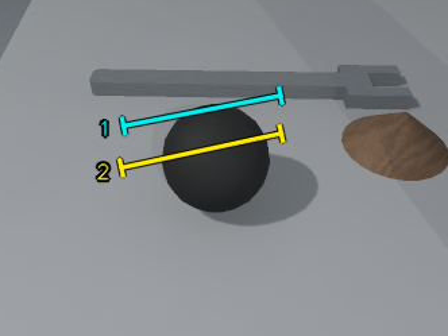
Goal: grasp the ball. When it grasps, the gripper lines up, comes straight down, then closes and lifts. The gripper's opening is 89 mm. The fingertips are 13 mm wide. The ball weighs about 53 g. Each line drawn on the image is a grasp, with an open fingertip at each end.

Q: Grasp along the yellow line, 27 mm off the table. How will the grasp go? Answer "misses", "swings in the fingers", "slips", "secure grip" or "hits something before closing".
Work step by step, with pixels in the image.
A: Open fingertips: (121, 167) and (281, 133)
Way in: clear.
The fingers overlap it by 28 mm from their tips.
Width at the pads: 55 mm
Once gripped, the pads press on it head-on.
Weight: about 53 g
Center of mass: (215, 158), 10 mm horizontally from the middle of where it's gripped
The pads can hold that.
Answer: secure grip
